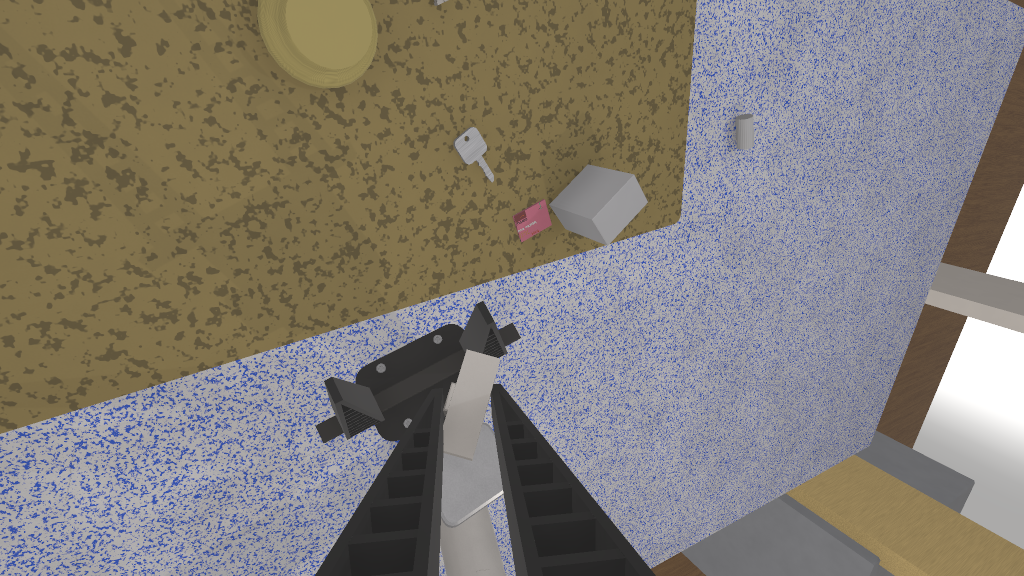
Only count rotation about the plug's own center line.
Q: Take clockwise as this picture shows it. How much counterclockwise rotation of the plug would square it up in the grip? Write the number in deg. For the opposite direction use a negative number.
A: +20

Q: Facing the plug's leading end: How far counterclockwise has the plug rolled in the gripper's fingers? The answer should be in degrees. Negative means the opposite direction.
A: +20

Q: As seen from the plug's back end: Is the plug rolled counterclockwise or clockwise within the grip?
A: Clockwise

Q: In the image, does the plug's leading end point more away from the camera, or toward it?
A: Away
